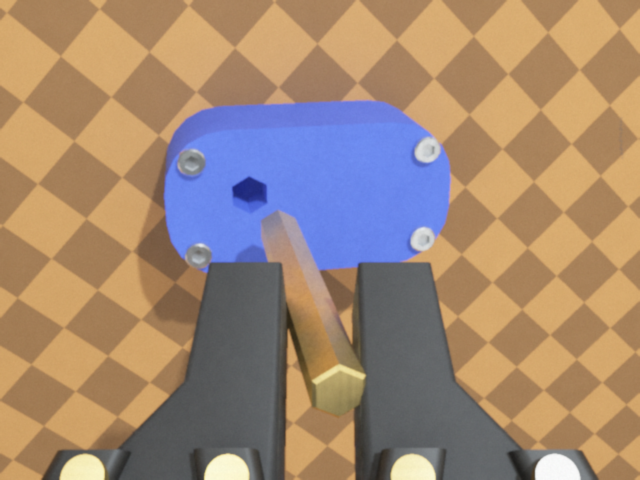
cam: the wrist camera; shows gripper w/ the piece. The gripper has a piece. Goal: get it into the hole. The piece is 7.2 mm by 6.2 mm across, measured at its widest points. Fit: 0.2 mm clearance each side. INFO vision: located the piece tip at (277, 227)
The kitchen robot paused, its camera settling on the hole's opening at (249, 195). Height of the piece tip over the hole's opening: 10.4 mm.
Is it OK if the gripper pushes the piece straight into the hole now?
Not yet. Shift the piece 3.1 mm to the left and 3.8 mm nearer to the camera. Then guide it straight in.
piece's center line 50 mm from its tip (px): (333, 376)
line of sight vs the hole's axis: 19.2°
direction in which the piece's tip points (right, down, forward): [-0.18, -0.37, 0.91]
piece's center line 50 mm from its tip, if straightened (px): (331, 378)
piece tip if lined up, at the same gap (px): (255, 213)
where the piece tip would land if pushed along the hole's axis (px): (271, 208)
